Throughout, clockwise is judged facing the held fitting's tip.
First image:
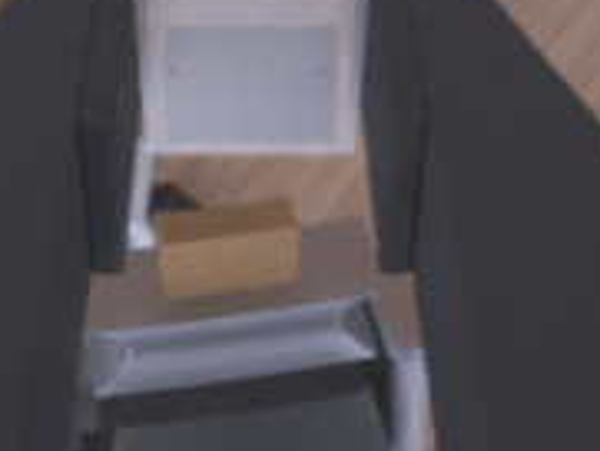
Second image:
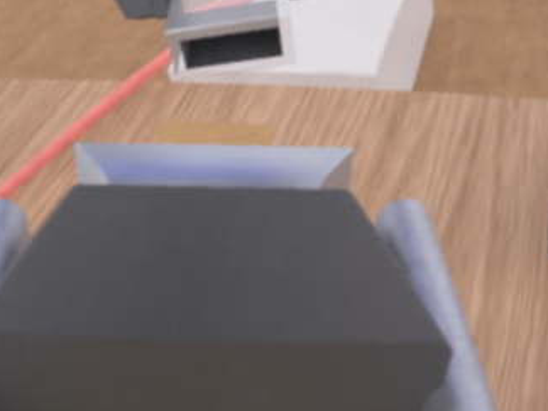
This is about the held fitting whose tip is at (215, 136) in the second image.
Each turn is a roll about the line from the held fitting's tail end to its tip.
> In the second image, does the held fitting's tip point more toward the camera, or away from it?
away
